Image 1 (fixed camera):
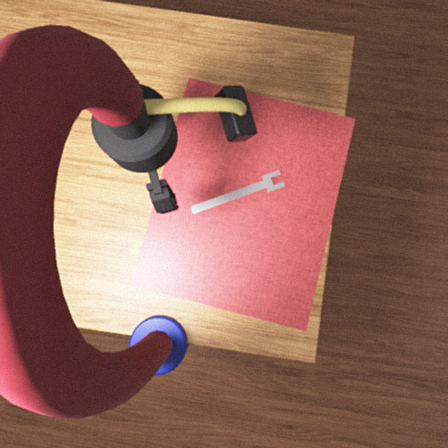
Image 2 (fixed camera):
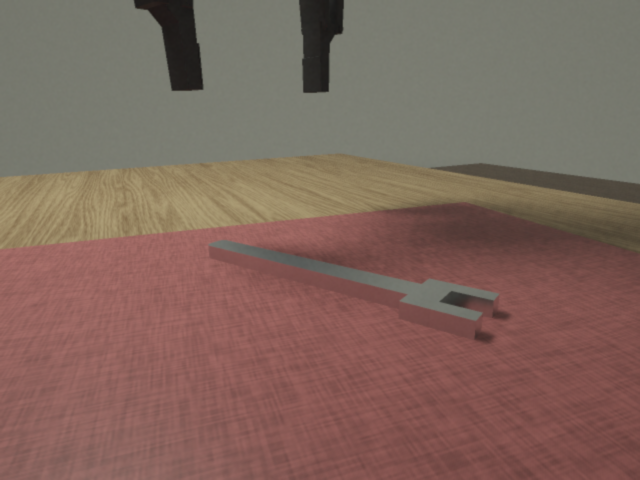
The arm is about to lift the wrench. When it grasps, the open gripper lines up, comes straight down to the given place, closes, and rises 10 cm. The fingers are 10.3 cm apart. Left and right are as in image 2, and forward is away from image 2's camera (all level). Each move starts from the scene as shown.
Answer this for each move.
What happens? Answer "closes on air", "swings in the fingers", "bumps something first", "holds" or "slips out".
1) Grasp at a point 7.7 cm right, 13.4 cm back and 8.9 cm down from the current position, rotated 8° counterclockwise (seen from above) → holds
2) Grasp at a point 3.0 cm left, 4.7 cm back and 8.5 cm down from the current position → closes on air
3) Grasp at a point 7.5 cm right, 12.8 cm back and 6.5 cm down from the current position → closes on air
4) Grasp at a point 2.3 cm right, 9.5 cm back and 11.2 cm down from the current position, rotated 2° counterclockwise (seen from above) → bumps something first
